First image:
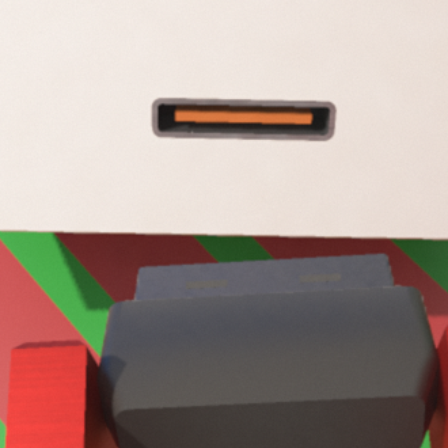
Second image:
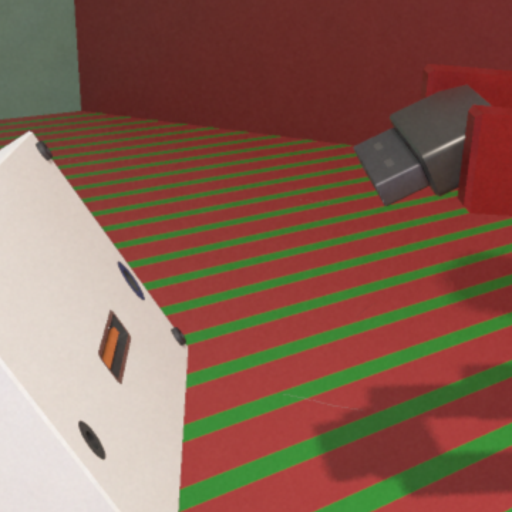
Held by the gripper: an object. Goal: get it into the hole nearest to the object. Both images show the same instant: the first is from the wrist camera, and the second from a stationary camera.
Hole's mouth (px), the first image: (243, 119)
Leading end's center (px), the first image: (263, 276)
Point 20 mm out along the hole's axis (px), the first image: (246, 158)
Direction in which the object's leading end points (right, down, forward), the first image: [0.01, -0.59, 0.81]
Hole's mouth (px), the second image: (115, 345)
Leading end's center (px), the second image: (368, 175)
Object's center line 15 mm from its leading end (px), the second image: (432, 144)
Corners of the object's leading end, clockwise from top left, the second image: (352, 146), (374, 184), (385, 207), (362, 167)
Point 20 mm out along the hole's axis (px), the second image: (196, 292)
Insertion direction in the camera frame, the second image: [-0.84, 0.54, -0.01]
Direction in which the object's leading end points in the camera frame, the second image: [-0.90, 0.44, -0.03]
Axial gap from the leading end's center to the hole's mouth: 63.5 mm
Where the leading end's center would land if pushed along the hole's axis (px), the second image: (113, 340)
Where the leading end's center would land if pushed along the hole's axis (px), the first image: (250, 115)

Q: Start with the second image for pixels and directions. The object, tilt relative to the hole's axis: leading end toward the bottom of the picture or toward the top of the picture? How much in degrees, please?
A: 7° up

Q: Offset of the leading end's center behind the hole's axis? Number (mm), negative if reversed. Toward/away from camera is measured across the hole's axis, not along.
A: 1.1

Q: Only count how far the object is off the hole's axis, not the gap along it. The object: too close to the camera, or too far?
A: Too far

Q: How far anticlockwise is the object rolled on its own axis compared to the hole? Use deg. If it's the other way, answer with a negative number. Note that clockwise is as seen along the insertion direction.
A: 5

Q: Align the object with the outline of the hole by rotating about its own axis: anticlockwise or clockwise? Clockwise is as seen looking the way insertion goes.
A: Clockwise

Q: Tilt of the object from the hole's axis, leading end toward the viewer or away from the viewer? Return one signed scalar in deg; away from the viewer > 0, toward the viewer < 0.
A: -1

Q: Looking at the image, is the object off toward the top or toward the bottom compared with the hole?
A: It's off toward the top of the image.

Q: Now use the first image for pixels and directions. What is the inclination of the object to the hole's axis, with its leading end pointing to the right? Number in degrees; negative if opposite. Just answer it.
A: 1

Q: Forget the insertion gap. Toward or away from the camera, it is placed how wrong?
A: Too much toward the camera

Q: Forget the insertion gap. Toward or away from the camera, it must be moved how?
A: Away from the camera
